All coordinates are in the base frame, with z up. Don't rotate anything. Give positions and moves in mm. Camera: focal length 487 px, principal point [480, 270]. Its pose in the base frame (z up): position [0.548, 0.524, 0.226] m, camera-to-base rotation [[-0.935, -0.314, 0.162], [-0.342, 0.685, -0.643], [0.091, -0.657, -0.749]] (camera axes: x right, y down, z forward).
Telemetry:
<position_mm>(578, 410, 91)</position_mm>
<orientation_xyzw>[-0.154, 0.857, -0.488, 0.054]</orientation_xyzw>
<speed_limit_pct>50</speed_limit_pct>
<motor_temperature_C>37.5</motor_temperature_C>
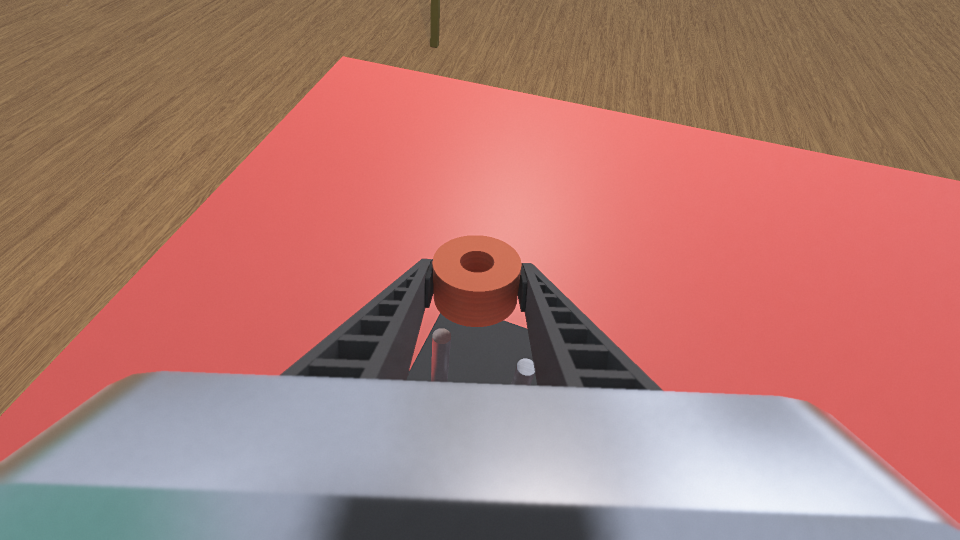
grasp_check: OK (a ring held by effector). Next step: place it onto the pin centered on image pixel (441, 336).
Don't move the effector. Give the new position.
(578, 410, 91)

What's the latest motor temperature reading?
37.5 C

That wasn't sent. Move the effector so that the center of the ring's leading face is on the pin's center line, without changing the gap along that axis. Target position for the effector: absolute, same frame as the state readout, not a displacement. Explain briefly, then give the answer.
Now at (578, 410, 91)
Move by (8, 10, 0)
x: 578 + 8 = 586
y: 410 + 10 = 420
z: 91 + 0 = 91
Answer: (586, 420, 91)
